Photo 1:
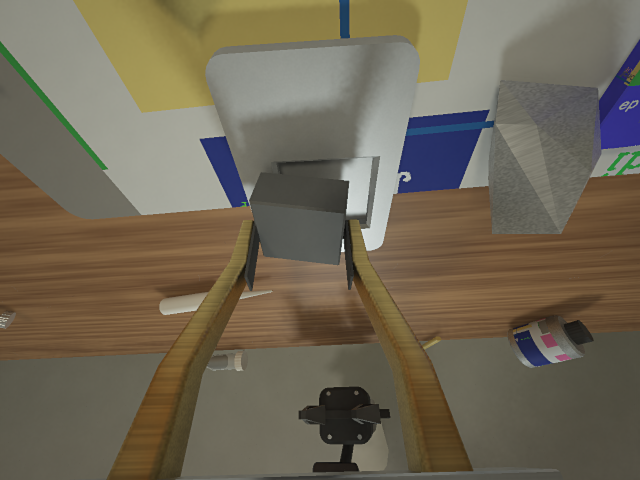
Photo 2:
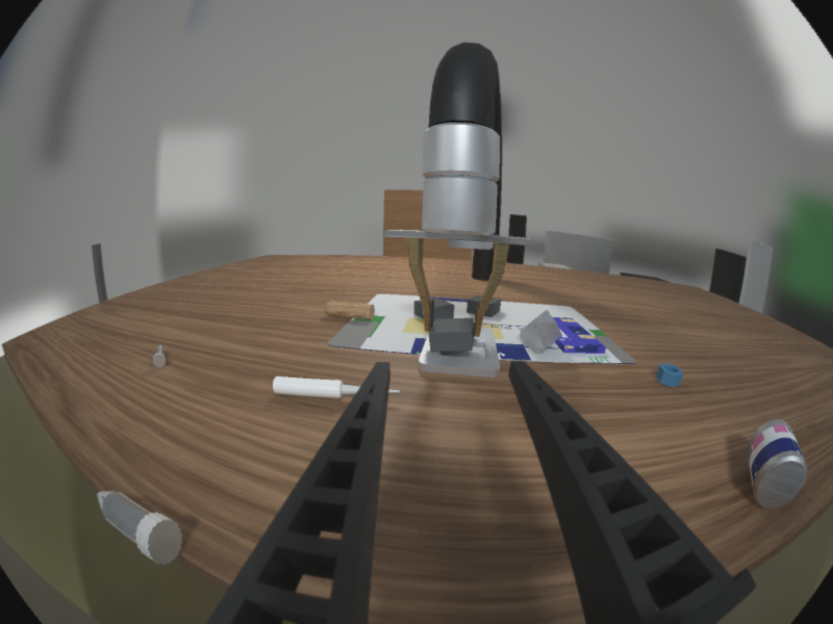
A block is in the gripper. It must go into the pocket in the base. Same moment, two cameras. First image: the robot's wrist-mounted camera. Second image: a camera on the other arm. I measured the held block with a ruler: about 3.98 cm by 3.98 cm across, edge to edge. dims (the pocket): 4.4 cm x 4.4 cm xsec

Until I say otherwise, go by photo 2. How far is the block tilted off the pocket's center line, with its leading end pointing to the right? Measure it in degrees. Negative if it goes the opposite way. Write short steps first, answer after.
Leading end at (453, 343)
20 mm back along its center line: (452, 324)
If it were straight, that would be at (455, 324)
The difference has a component of 3.1 px to the left
At about 1.03 px/mm, that's 3.1 / 1.03 = 3.0 mm
Its tail end leans asin(3.0 / 20) = 9° that way, so its leading end points to the right
Answer: +9

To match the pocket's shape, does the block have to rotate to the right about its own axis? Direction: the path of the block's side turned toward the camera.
yes

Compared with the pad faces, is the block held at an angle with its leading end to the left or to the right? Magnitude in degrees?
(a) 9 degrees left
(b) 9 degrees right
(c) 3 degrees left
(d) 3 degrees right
b

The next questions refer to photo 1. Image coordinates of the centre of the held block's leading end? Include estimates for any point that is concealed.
(306, 206)

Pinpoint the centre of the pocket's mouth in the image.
(326, 199)

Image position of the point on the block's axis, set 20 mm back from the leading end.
(299, 237)

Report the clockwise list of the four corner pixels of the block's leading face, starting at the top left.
(263, 172), (347, 180), (340, 234), (273, 227)

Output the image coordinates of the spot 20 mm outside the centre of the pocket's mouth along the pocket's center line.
(328, 229)

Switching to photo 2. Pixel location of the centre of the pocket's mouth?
(464, 347)

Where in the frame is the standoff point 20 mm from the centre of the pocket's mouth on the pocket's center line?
(465, 328)

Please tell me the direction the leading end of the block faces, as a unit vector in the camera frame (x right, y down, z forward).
[0.12, 0.95, 0.27]

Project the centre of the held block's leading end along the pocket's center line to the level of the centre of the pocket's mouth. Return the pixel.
(453, 346)

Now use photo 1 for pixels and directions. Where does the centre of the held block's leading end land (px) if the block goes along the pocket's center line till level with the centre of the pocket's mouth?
(306, 202)

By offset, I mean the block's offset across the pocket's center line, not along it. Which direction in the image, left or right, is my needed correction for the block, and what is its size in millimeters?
Right, 10.5 mm

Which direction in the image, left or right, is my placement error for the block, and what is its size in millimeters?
Left, 10.5 mm
